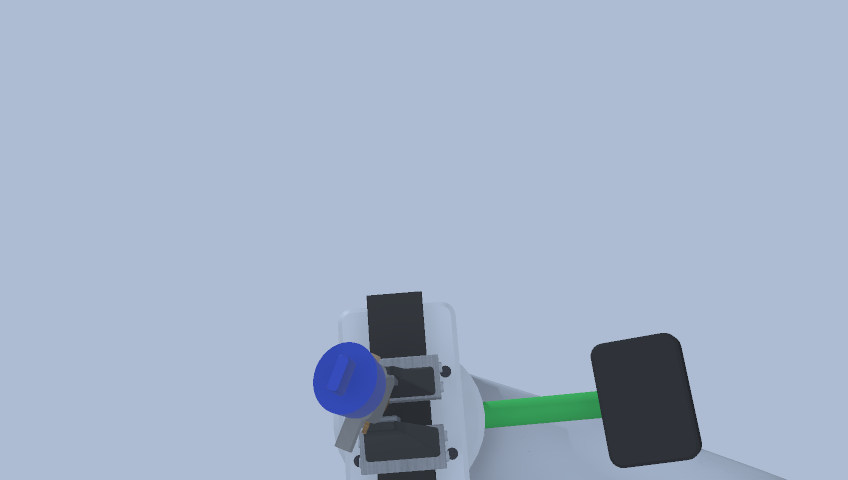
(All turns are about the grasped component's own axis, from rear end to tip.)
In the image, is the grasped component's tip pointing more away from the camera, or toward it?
Toward
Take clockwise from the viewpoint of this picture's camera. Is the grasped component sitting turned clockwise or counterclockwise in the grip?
Clockwise
